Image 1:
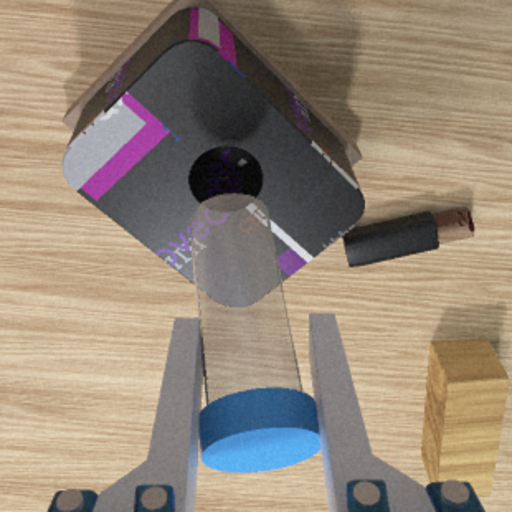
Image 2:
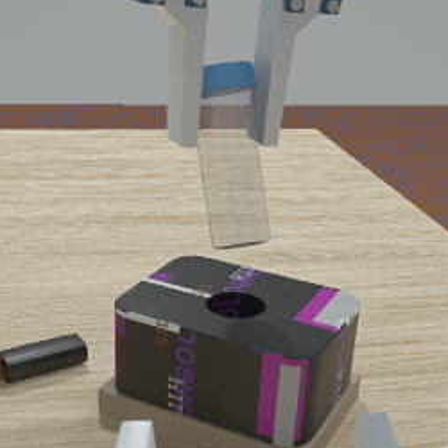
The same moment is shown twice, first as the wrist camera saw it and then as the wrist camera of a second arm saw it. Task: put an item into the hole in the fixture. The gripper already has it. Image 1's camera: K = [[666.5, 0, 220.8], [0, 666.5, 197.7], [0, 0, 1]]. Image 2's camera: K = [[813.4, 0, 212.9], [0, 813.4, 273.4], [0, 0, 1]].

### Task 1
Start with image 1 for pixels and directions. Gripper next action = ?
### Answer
Swing the item's back end 4 deg to the left and 21 deg nearer to the camera, pivoting on its tip. Shift the item 0.002 m further from the camera. Then push it straight in.
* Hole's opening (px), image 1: (225, 179)
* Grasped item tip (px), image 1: (228, 217)
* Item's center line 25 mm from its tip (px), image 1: (239, 290)
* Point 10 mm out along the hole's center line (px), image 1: (226, 195)
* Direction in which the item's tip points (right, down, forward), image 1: [-0.11, -0.76, 0.64]
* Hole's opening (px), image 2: (235, 304)
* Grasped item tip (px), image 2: (241, 245)
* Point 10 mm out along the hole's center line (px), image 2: (237, 282)
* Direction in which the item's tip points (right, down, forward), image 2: [0.15, 0.98, 0.11]
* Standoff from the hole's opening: 0.027 m
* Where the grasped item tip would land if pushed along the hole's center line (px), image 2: (237, 307)
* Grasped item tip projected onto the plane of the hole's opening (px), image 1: (226, 173)

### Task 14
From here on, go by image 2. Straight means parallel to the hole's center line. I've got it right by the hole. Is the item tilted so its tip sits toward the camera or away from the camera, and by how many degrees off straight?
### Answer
Tip toward the camera, 17°

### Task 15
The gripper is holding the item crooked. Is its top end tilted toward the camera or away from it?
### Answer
away

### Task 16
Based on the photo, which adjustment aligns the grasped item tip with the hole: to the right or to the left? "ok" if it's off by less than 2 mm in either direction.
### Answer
ok
